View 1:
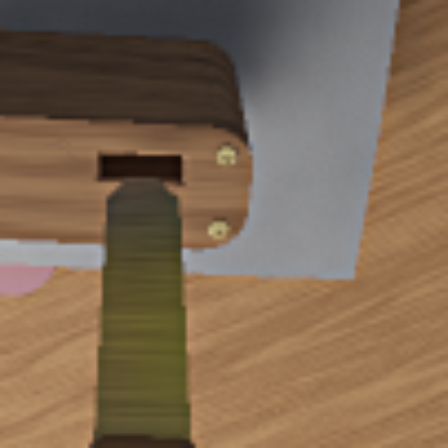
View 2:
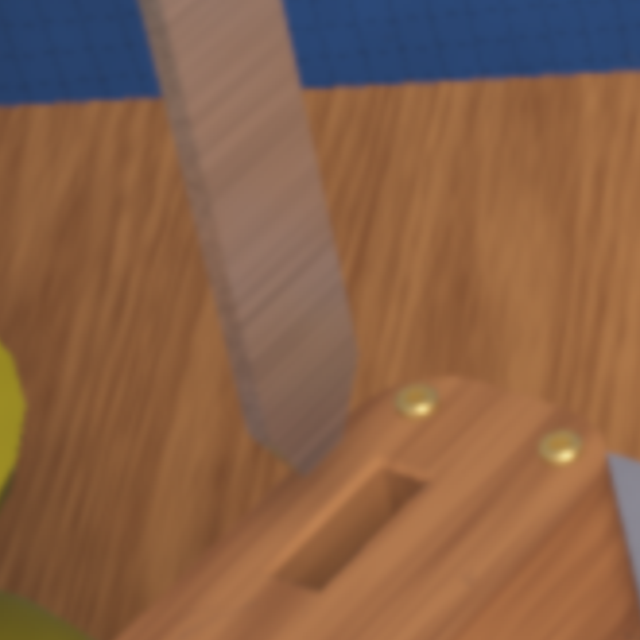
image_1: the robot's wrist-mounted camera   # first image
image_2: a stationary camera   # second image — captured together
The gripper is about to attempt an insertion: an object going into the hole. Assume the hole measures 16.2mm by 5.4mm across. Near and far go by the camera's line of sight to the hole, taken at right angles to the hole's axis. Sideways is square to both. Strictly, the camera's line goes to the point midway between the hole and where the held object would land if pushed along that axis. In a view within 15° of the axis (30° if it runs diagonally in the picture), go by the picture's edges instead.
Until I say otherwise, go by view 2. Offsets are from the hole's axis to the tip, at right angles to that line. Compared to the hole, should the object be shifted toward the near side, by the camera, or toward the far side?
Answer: Toward the near side, 1.2 mm.

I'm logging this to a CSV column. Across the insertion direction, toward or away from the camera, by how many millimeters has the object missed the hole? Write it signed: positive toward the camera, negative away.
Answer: -1.2

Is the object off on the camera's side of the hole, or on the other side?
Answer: the other side

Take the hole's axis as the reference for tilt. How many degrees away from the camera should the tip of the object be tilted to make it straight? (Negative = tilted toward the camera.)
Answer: -2°

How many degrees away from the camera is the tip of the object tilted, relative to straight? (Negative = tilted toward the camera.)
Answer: 2°

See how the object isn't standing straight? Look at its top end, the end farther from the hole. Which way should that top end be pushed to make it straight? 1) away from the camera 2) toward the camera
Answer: 1

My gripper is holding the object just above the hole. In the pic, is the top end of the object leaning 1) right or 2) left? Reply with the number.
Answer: 1

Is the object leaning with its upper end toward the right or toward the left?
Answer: Its upper end is leaning toward the right.

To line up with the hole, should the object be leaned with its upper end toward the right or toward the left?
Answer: Its upper end should be leaned toward the left.

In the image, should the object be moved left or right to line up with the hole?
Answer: Right
